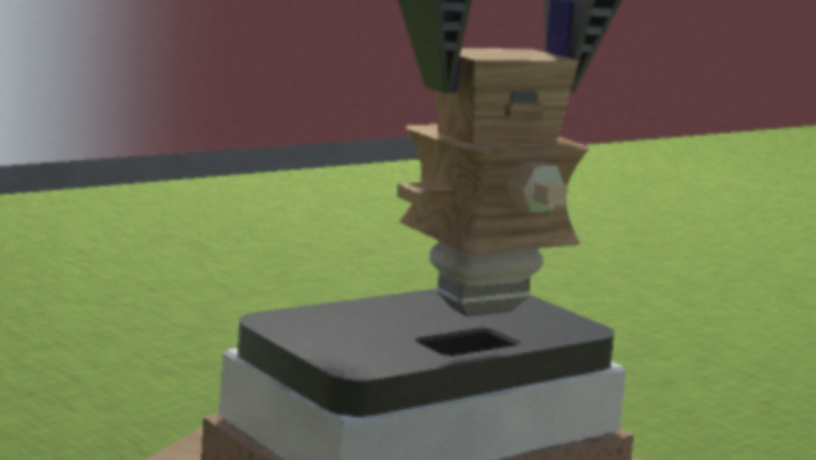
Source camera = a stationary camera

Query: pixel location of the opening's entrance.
(467,341)
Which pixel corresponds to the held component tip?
(481,310)
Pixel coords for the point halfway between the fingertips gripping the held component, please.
(501,90)
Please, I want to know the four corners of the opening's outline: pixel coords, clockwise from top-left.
(413,339), (486,327), (521,343), (447,356)
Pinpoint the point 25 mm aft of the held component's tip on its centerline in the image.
(490,216)
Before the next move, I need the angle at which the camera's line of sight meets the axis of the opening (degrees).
72
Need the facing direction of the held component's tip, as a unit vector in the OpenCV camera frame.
[-0.09, 0.98, 0.16]
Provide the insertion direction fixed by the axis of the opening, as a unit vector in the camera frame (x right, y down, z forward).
[-0.09, 0.98, 0.16]
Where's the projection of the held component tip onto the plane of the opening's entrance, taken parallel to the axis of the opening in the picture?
(478,348)
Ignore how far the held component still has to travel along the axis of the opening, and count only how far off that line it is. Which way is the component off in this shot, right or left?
It's off to the right.
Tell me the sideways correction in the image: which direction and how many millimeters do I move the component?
Left, 2.9 mm
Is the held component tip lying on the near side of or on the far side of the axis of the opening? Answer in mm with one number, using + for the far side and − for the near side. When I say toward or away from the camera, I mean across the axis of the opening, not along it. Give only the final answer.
-5.6
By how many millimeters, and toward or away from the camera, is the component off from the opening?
5.6 mm toward the camera.
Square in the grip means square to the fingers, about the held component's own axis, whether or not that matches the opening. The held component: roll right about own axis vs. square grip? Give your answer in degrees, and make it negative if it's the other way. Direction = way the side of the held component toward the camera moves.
0
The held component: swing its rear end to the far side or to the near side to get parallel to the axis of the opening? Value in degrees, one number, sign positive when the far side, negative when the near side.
0
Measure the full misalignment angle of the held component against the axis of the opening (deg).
0
